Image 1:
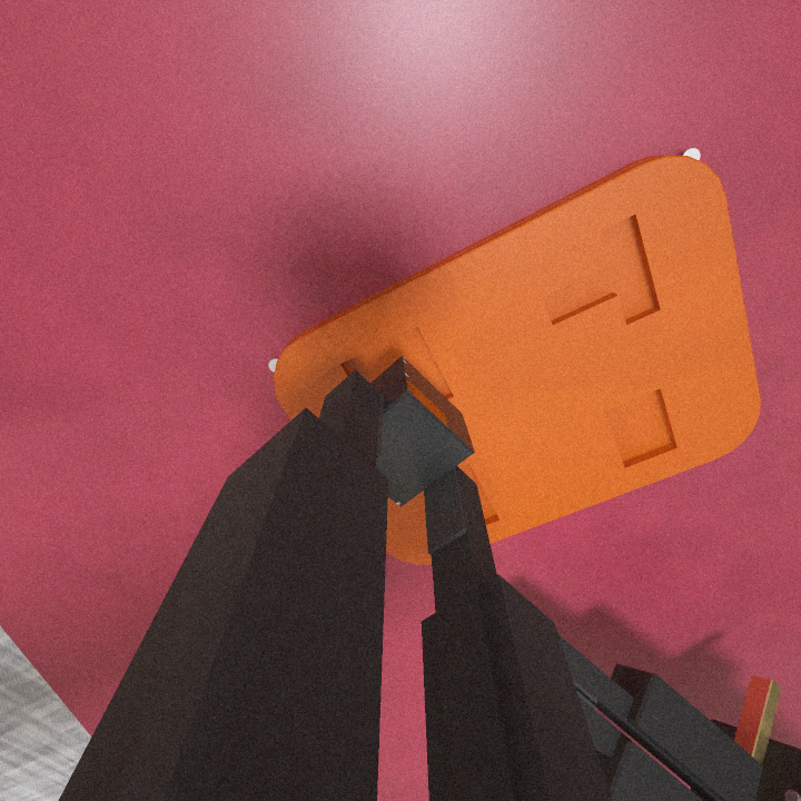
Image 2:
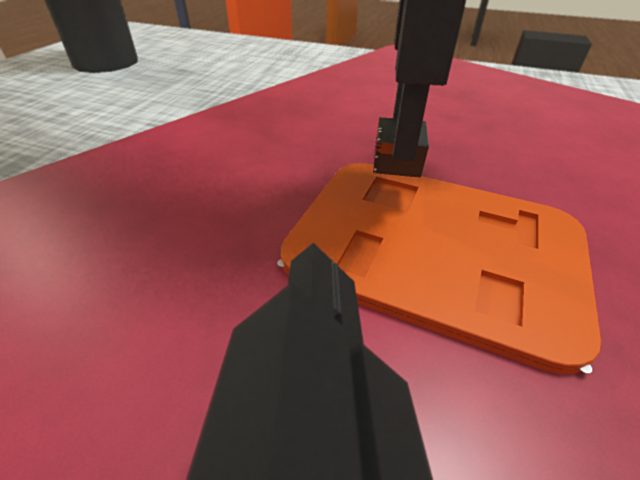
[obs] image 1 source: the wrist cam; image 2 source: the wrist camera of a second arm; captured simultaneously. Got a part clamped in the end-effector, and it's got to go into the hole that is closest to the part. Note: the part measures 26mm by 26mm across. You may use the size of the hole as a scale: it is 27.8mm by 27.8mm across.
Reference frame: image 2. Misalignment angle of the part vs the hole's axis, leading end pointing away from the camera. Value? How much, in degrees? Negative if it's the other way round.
3
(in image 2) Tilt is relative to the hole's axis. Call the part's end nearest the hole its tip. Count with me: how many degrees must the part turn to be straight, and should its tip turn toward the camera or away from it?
3 degrees, toward the camera.
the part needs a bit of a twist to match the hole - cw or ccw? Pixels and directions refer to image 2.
cw
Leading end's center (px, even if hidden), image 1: (399, 412)
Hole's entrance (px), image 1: (398, 380)
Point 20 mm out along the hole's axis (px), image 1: (399, 410)
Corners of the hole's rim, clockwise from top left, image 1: (340, 364), (417, 326), (454, 396), (380, 429)
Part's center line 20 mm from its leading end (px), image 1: (404, 453)
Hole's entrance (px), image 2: (391, 193)
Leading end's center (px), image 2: (396, 162)
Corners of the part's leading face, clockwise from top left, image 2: (375, 149), (417, 153), (419, 177), (374, 173)
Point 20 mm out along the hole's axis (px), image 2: (396, 164)
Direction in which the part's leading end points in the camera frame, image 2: [-0.01, 0.69, 0.72]
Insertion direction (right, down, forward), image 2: [-0.01, 0.73, 0.68]
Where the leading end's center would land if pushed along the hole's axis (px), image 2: (391, 193)
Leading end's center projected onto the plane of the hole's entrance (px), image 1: (398, 380)
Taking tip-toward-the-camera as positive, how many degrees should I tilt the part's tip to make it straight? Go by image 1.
-2 degrees
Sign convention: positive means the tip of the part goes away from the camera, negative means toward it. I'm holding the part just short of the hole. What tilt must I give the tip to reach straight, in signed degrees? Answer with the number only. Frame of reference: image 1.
2
